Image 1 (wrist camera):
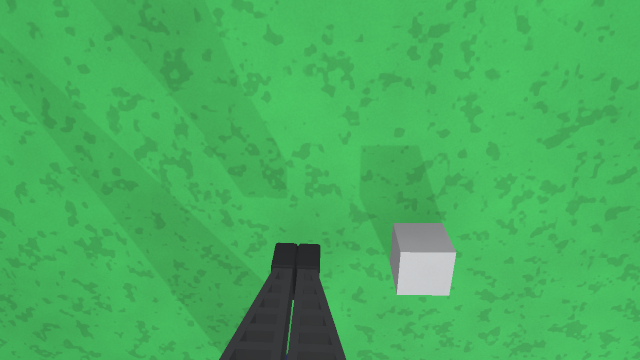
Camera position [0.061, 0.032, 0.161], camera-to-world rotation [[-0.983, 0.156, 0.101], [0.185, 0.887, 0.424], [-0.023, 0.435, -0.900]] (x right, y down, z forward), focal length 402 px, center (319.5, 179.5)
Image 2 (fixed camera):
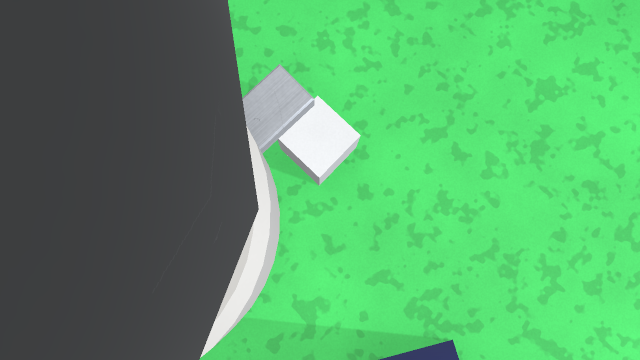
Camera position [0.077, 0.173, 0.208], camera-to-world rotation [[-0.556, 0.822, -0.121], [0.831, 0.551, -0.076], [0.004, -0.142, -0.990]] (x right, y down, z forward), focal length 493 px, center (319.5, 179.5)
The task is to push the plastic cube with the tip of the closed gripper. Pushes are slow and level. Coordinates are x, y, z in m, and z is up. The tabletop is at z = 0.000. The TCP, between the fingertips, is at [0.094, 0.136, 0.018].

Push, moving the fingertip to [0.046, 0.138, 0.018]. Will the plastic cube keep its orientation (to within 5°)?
No.
